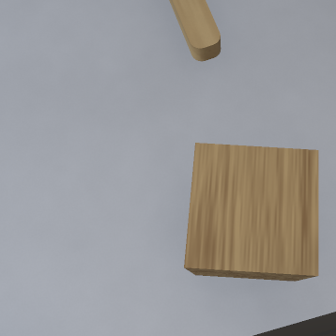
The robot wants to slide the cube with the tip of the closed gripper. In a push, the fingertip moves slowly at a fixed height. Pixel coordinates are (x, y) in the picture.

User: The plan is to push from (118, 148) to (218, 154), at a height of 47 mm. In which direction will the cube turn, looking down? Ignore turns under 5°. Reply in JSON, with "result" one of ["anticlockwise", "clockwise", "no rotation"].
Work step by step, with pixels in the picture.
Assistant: In the picture, it goes mostly right.
The center of mass is at (250, 219). Projected to the push's height, it's at (253, 208).
The push's line passes above the center of mass.
Pushing right, above the center of mass, turns it clockwise.
Answer: {"result": "clockwise"}
